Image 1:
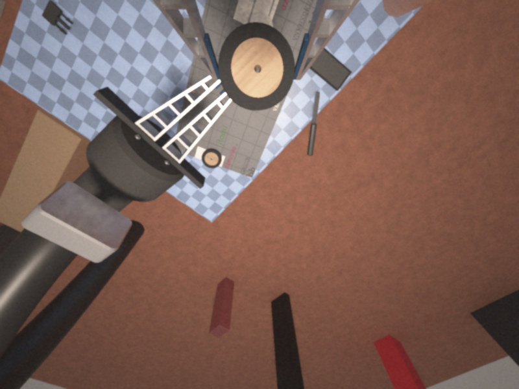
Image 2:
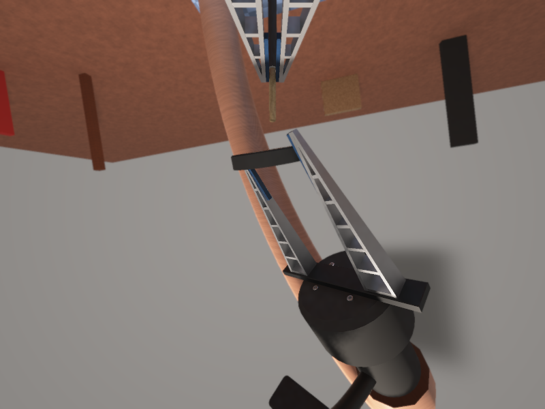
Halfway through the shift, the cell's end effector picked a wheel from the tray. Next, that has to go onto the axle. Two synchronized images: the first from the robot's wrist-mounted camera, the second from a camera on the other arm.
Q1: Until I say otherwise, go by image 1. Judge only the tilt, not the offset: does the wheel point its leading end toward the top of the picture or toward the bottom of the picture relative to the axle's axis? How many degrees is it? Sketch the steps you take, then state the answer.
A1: Leading end at (255, 71)
10 mm back along its center line: (258, 68)
If it were straight, that would be at (257, 72)
The difference has a component of 4.2 px toward the top of the picture
At about 1.75 px/mm, that's 4.2 / 1.75 = 2.4 mm
Its back end leans asin(2.4 / 10) = 14° that way, so its leading end points toward the bottom of the picture
Final answer: Down, 14 degrees
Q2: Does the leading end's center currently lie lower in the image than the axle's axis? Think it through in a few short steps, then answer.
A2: Leading end at (255, 71), axle at (252, 65)
Gap along the axis ≈ 18.9 mm
Pushed straight on, it lands at (253, 69)
Its miss has a component of 4.3 px toward the bottom of the picture
Scale that way ≈ 1.52 px/mm
Offset = 4.3 / 1.52 = 2.8 mm
Final answer: Yes
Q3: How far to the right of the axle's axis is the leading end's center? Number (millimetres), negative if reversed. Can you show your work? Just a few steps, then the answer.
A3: Leading end at (255, 71), axle at (252, 65)
Gap along the axis ≈ 18.9 mm
Pushed straight on, it lands at (253, 69)
Its miss has a component of 0.7 px to the right
Scale that way ≈ 1.31 px/mm
Offset = 0.7 / 1.31 = 0.5 mm
Final answer: +0.5
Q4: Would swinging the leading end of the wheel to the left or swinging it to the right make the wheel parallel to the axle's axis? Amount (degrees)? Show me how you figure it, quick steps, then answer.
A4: Leading end at (255, 71)
10 mm back along its center line: (258, 68)
If it were straight, that would be at (257, 72)
The difference has a component of 1.0 px to the right
At about 1.52 px/mm, that's 1.0 / 1.52 = 0.7 mm
Its back end leans asin(0.7 / 10) = 4° that way, so its leading end points to the left
Final answer: Right, 4 degrees
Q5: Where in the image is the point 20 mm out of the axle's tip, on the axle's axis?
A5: (254, 66)
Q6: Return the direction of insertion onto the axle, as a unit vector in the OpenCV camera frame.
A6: [-0.11, -0.55, 0.83]
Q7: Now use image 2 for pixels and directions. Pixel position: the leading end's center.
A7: (268, 149)
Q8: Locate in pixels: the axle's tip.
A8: (272, 121)
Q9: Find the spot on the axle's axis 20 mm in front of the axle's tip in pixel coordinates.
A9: (272, 151)
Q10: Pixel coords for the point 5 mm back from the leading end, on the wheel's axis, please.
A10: (269, 157)
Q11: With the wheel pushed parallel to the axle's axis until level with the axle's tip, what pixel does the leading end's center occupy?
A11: (268, 120)
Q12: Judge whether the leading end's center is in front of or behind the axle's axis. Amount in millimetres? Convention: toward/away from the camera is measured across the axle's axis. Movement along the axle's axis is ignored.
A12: In front, 1.3 mm
